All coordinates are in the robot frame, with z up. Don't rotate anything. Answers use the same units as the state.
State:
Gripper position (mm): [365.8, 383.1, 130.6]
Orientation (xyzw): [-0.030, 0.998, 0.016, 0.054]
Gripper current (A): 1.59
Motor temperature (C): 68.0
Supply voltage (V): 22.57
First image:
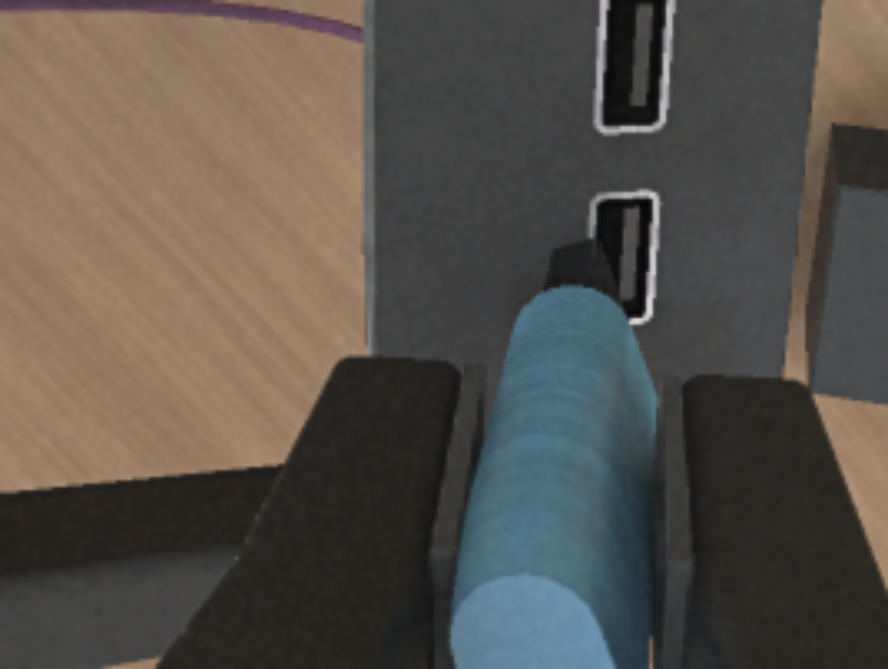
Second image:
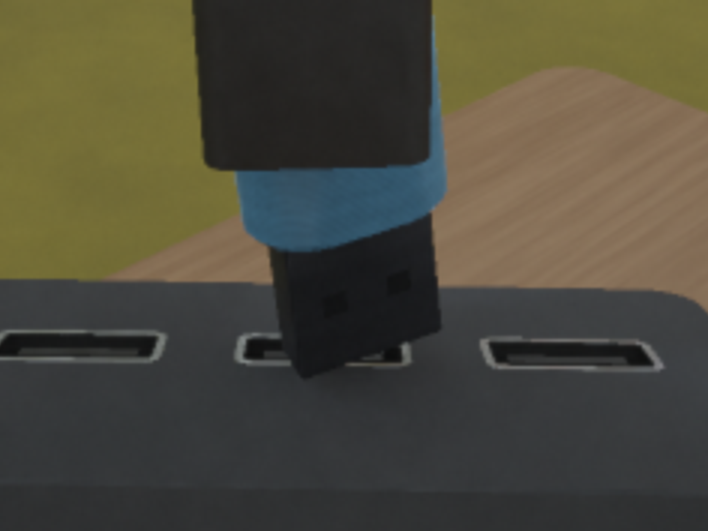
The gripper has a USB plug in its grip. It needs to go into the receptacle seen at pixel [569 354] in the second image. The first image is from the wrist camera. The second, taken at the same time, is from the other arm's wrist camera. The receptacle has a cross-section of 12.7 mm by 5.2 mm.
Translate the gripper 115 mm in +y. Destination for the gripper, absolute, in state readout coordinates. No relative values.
[365.8, 498.1, 130.6]
